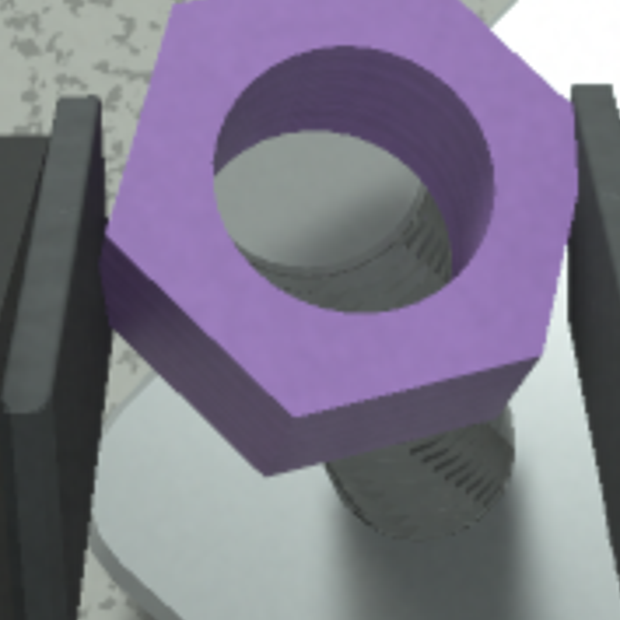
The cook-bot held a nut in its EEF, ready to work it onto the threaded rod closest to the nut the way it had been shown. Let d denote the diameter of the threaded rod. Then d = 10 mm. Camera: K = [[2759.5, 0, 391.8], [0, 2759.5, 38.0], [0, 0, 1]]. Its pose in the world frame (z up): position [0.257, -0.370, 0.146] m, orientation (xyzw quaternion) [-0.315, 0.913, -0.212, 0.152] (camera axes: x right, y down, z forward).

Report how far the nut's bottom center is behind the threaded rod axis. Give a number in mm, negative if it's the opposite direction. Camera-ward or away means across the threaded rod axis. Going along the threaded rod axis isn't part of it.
-5.9
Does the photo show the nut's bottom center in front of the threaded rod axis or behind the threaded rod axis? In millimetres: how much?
5.9 mm in front
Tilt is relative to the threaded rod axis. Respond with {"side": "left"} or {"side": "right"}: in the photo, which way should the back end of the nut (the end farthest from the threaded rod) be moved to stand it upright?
{"side": "left"}
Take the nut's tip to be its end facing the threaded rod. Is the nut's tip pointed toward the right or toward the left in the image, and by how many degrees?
Toward the left, 14.8°
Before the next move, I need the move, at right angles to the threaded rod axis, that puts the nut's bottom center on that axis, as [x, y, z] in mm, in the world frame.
[4.6, -3.8, 0.0]
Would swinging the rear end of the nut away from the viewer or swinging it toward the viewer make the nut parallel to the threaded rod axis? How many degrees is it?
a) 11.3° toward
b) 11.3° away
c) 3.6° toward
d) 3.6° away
b
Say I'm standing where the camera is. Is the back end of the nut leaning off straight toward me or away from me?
Toward
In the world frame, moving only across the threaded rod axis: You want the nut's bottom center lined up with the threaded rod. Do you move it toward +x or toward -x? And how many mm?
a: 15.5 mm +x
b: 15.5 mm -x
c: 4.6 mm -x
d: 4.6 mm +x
d
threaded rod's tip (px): [314, 166]
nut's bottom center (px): [321, 254]
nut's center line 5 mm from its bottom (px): [340, 210]
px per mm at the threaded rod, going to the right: 24.3
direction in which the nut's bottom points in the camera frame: [-0.17, 0.40, 0.90]
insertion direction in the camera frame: [0.14, 0.48, 0.86]
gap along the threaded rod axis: 4.1 mm
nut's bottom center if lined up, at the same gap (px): [296, 120]
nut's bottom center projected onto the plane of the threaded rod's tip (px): [338, 297]
